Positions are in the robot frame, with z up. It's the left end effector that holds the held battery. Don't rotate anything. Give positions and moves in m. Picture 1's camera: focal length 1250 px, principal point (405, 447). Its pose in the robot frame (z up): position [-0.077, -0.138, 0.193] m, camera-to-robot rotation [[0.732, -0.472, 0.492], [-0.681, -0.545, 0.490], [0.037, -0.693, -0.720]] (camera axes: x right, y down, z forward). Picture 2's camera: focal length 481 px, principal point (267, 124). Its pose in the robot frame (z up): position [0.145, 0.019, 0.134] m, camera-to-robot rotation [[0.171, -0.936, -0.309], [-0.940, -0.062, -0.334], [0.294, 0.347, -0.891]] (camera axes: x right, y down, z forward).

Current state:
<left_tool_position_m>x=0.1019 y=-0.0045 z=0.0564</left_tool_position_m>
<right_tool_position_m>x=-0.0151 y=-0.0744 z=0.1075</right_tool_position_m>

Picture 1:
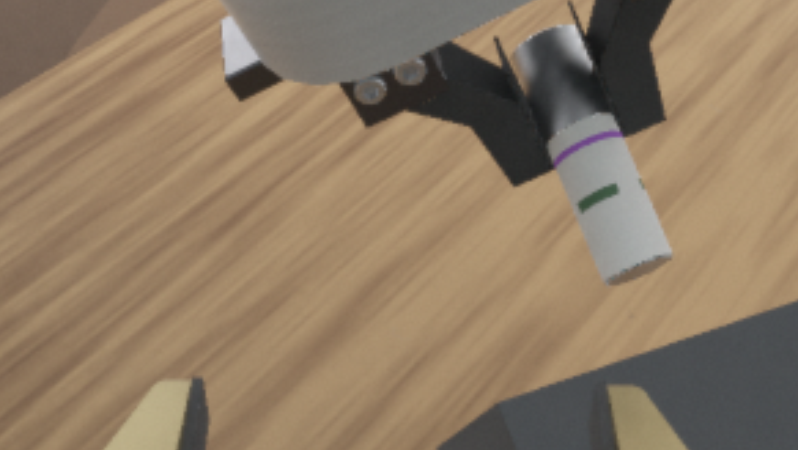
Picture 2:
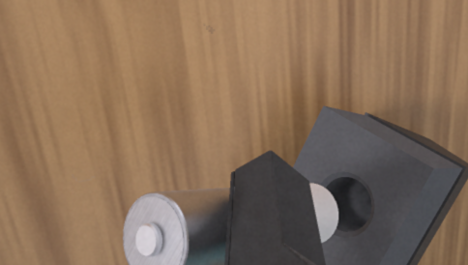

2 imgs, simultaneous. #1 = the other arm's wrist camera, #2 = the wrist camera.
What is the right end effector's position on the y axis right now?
-0.0744 m

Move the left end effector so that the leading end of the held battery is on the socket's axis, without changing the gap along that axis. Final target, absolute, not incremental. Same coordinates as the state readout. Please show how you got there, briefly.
Now at x=0.1019 y=-0.0045 z=0.0564
Move by x=0.0009 y=0.0000 z=-0.0003
x: 0.1019 + 0.0009 = 0.1028
y: -0.0045 + 0.0000 = -0.0045
z: 0.0564 - 0.0003 = 0.0561
=> x=0.1028 y=-0.0045 z=0.0561

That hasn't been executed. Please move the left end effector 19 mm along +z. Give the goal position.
x=0.1019 y=-0.0045 z=0.0754
